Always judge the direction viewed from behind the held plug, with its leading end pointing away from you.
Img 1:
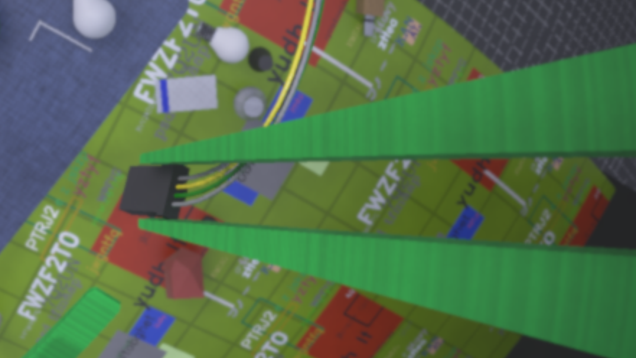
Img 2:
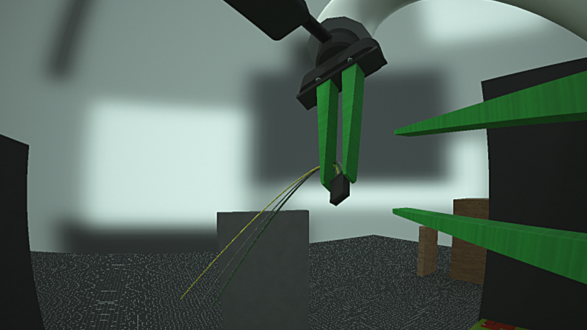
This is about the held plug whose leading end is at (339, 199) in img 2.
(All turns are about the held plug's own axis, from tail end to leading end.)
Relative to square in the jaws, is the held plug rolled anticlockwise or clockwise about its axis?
Clockwise
